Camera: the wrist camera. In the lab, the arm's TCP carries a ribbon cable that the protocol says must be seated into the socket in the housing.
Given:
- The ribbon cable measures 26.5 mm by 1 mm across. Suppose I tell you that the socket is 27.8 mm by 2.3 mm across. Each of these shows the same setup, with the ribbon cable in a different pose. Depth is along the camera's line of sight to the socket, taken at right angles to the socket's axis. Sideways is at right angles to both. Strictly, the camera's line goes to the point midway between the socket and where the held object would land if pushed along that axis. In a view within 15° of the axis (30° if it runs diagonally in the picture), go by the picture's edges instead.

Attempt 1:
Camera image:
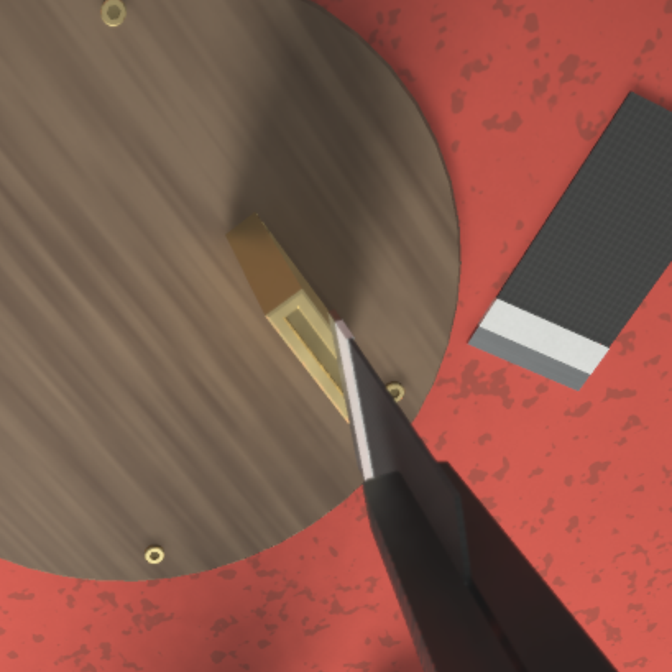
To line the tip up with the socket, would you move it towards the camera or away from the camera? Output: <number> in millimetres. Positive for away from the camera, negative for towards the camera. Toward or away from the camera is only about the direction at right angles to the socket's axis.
2.7

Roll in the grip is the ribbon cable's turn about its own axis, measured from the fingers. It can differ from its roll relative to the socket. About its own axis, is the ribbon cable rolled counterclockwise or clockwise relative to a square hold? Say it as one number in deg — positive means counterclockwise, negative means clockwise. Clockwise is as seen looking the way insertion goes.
0

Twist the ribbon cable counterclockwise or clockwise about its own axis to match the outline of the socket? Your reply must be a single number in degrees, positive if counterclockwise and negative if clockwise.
22

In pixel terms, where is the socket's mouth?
[341, 379]

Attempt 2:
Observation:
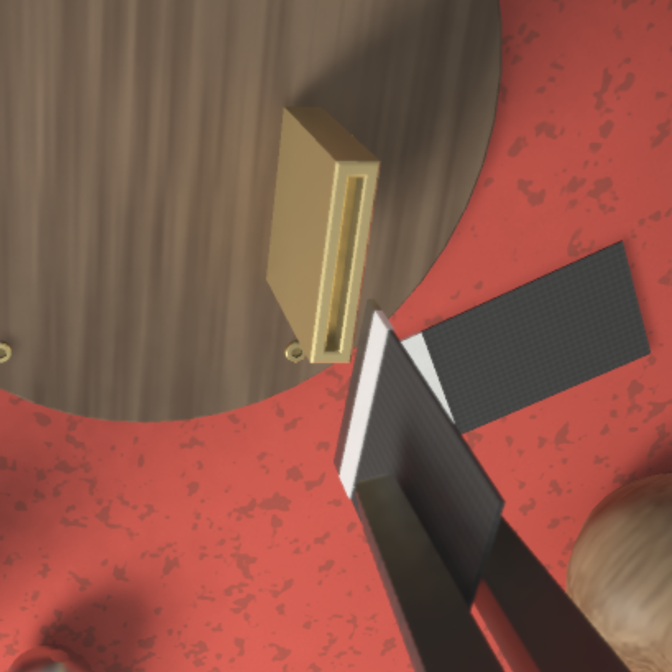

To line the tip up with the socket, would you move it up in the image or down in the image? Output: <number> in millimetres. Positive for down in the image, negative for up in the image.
-11.4

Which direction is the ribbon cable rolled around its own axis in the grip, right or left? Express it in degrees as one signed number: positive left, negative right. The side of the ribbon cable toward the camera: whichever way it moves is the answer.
-20

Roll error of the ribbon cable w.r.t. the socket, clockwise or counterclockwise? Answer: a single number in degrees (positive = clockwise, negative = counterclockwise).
2

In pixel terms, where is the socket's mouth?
[344, 268]

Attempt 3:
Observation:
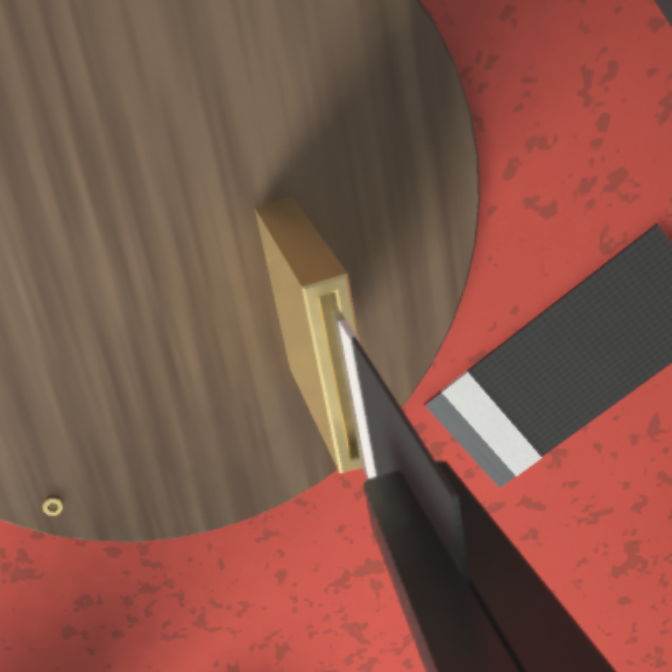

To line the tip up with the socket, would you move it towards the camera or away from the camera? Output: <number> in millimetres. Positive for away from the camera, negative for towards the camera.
0.0

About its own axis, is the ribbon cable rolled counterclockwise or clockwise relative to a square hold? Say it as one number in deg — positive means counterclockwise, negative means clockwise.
0

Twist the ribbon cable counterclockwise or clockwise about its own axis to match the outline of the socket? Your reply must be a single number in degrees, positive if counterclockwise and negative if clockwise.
0

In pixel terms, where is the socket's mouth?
[344, 379]

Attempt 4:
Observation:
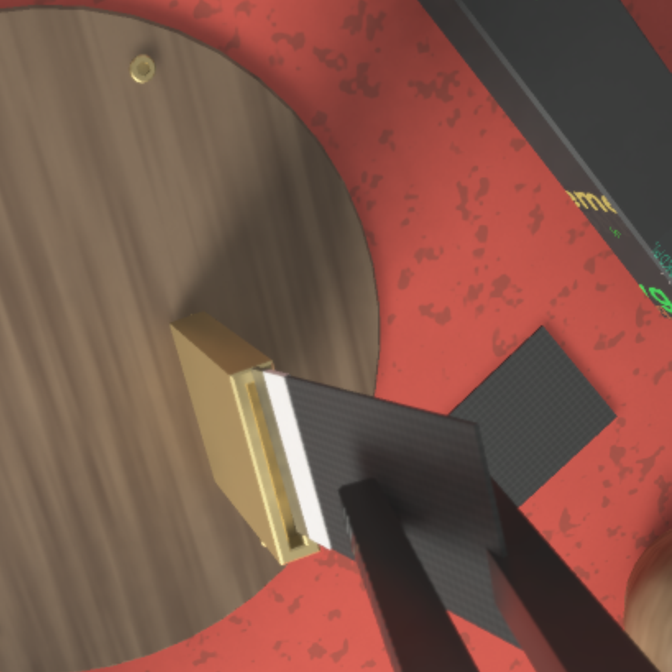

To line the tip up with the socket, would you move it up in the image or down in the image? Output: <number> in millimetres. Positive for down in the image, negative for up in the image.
2.9

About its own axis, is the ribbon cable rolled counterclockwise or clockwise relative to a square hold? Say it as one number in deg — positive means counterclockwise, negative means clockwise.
2

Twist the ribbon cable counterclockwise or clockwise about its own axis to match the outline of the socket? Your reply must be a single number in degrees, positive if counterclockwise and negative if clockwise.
0

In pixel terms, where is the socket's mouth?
[277, 467]

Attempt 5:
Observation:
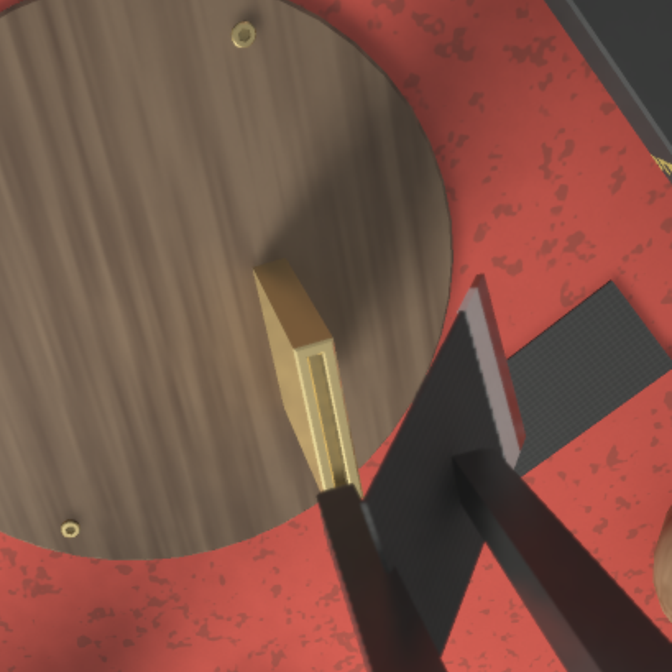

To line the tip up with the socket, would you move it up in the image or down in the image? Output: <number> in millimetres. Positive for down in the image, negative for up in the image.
23.7

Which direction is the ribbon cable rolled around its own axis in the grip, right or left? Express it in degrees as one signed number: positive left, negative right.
8

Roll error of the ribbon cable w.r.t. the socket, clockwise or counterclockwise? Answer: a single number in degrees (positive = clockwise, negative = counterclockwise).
-7

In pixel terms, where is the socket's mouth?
[330, 427]

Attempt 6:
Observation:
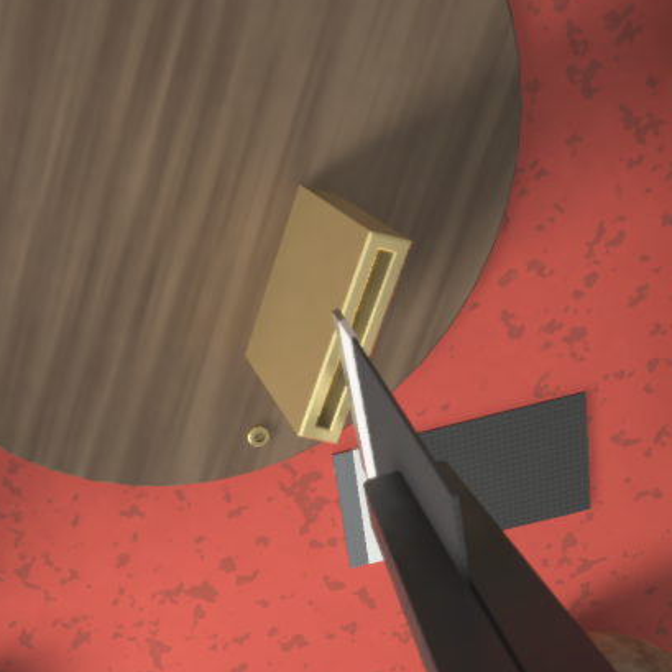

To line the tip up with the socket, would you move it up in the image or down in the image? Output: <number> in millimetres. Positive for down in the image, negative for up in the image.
-5.6

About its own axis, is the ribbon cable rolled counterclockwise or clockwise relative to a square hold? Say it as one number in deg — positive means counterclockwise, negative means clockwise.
0

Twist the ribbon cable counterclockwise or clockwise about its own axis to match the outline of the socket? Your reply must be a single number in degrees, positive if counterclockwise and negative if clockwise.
-31

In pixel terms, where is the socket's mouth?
[354, 343]

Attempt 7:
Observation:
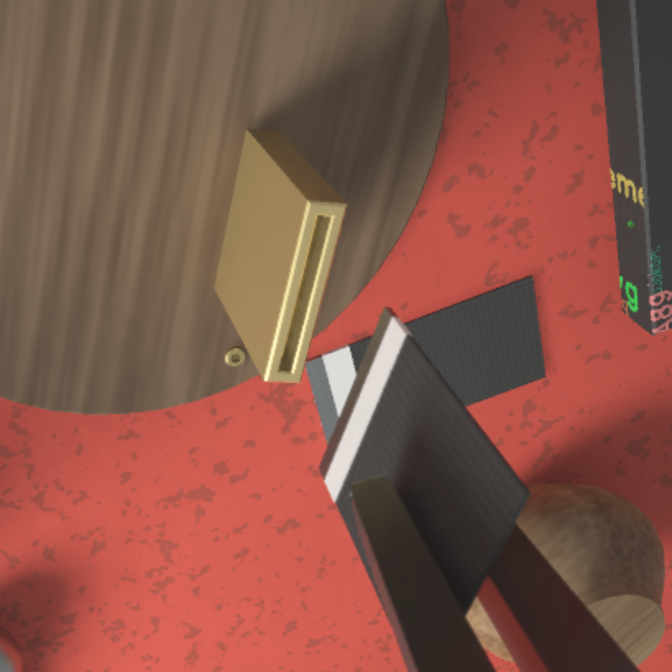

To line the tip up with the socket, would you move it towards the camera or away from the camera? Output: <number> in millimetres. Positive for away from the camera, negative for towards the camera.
-1.6

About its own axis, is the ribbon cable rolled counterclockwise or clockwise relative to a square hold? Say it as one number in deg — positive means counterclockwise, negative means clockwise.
-31

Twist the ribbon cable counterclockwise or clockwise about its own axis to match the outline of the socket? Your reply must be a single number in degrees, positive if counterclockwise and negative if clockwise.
7

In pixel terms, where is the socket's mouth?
[304, 297]

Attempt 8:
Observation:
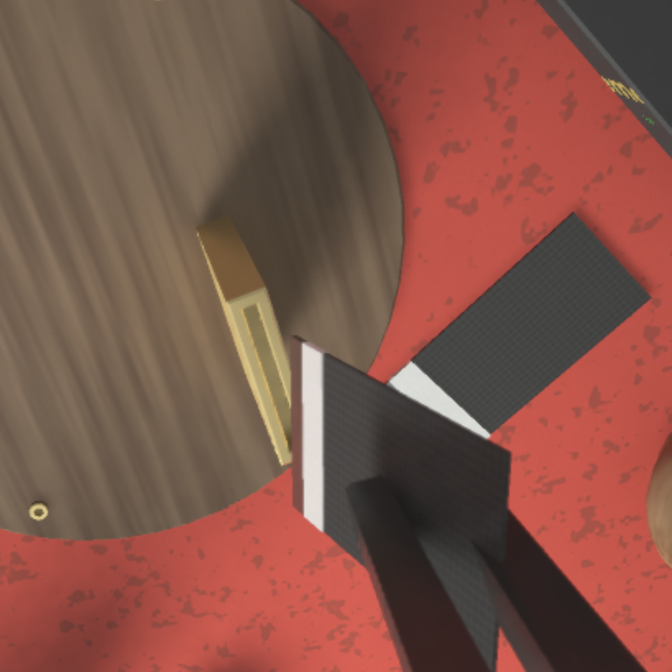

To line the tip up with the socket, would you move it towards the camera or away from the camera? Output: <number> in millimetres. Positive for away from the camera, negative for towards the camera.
3.0

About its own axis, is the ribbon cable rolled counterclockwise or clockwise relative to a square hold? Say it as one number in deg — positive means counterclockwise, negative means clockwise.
-12

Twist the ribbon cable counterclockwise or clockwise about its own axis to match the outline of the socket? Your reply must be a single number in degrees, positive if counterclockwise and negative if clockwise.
17

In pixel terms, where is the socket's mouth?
[274, 381]
